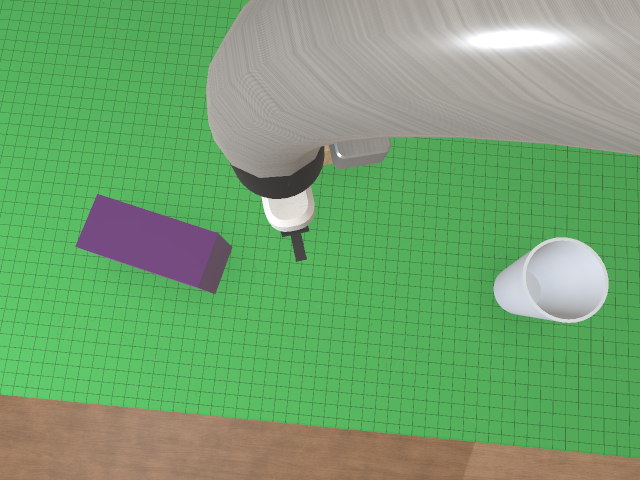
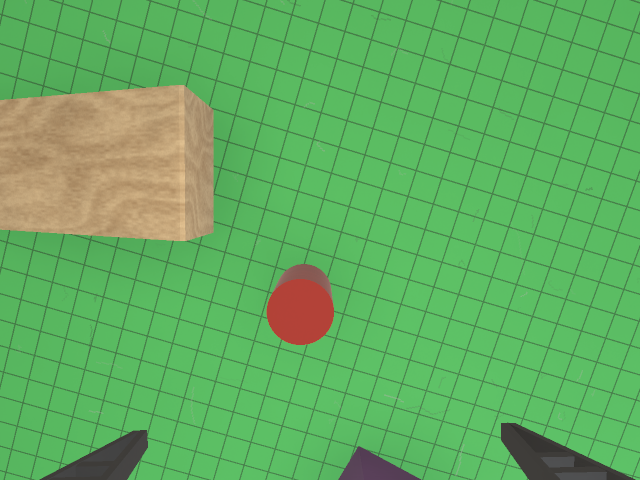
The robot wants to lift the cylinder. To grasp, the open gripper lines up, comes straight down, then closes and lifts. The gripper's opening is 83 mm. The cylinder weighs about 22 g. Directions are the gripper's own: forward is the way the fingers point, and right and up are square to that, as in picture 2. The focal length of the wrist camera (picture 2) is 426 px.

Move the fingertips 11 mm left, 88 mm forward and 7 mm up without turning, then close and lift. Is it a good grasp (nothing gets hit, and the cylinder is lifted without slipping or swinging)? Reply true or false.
true
